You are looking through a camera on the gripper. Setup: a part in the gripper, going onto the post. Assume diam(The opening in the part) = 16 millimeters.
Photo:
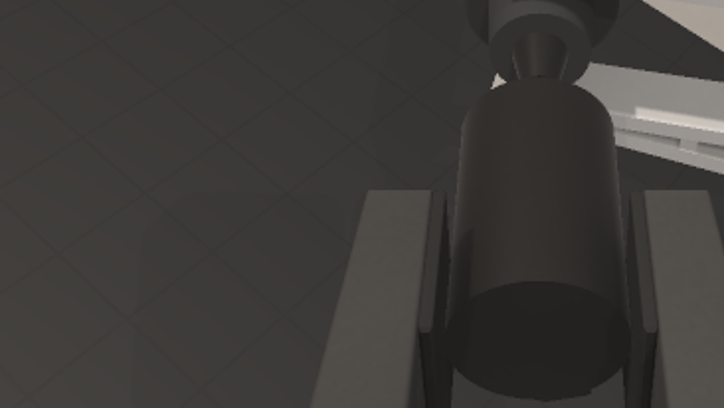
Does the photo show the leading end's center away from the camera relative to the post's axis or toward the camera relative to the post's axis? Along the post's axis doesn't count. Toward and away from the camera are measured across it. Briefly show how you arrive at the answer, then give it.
Leading end at (538, 134), post at (539, 89)
Gap along the axis ≈ 11.4 mm
Pushed straight on, it lands at (539, 72)
Its miss has a component of 16.5 px toward the camera
Scale that way ≈ 5.9 px/mm
Offset = 16.5 / 5.9 = 2.8 mm
Final answer: toward

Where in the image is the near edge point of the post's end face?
(539, 75)

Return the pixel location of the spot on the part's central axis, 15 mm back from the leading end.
(538, 230)

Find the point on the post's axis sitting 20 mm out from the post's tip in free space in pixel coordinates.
(536, 203)

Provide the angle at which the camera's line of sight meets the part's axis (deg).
43 degrees

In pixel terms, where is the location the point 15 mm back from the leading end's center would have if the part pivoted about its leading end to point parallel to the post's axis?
(535, 230)

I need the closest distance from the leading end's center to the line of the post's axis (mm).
2.8 mm
